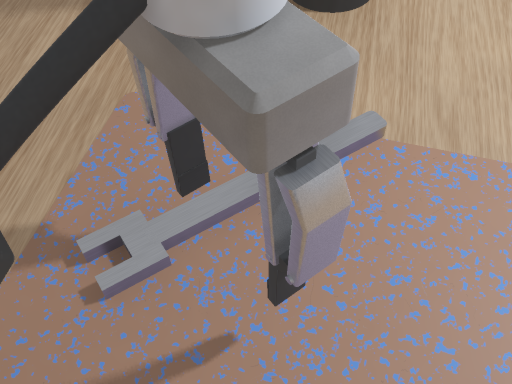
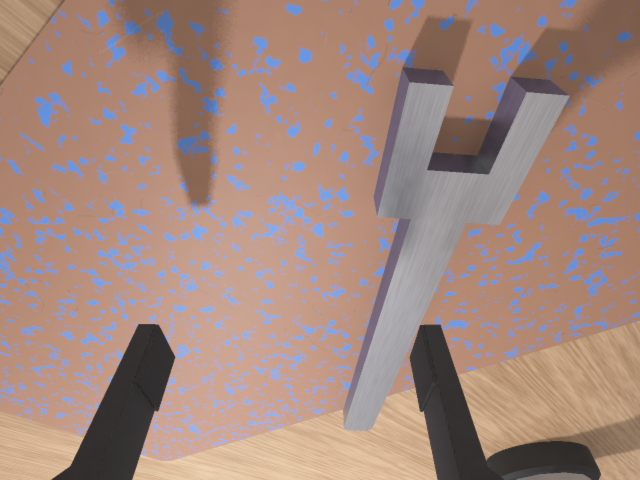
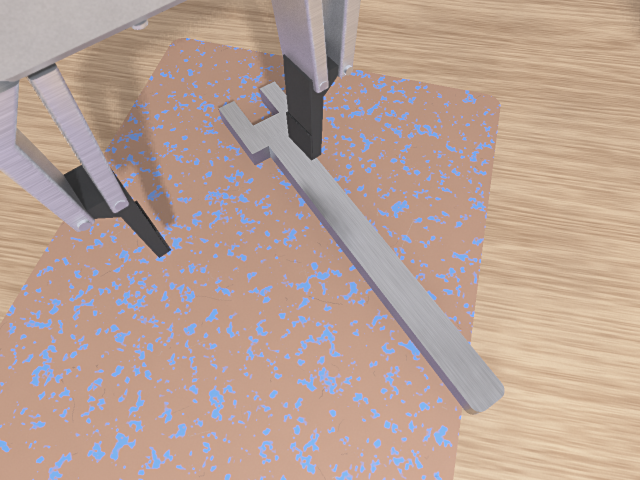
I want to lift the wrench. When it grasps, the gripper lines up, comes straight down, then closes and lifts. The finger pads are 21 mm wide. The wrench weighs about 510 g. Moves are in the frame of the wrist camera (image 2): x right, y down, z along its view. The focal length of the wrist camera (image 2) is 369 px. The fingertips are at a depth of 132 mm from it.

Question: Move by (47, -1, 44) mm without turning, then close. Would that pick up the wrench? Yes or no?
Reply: Yes

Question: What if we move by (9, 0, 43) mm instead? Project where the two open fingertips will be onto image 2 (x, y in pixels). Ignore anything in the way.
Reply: (225, 316) and (411, 316)

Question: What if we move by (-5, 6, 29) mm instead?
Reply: (184, 338) and (386, 338)

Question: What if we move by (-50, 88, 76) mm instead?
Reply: (134, 461) and (290, 461)

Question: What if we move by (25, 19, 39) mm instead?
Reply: (256, 359) and (446, 359)

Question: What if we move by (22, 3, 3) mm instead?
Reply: (232, 348) and (473, 348)

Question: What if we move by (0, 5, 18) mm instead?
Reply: (186, 341) and (402, 342)

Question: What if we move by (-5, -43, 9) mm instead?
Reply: (165, 221) and (396, 222)

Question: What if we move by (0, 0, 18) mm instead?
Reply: (186, 328) and (402, 329)
